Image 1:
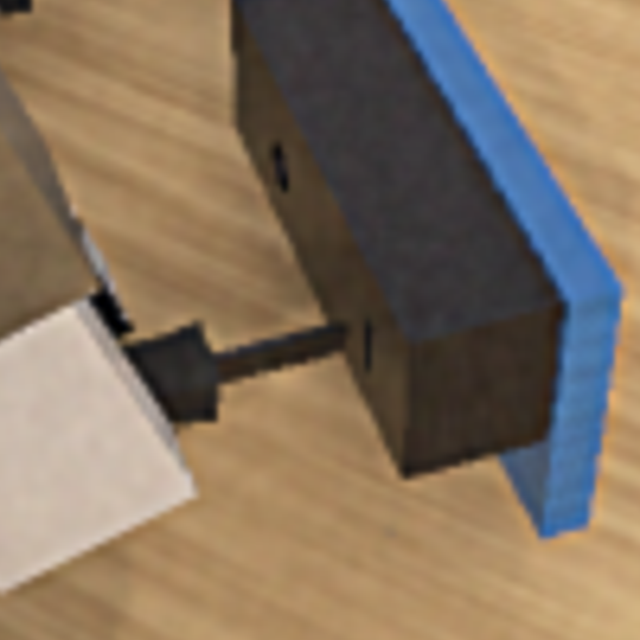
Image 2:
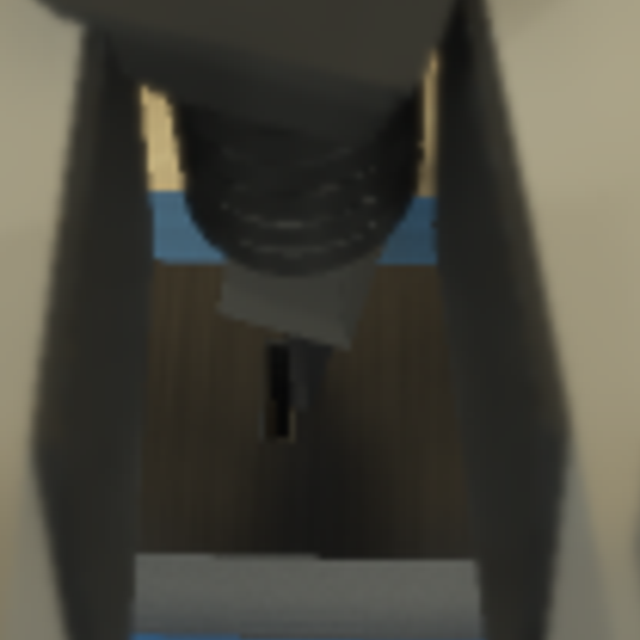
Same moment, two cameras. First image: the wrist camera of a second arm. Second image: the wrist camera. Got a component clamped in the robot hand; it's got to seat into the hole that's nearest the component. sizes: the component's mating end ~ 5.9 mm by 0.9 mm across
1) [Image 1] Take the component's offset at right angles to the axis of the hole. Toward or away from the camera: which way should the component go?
Toward the camera

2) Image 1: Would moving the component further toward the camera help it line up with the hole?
Yes

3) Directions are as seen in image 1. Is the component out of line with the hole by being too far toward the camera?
No

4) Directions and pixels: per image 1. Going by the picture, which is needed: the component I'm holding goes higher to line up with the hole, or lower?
lower

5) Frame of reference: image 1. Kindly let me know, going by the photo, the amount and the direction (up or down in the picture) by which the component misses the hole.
Up, 1.7 mm
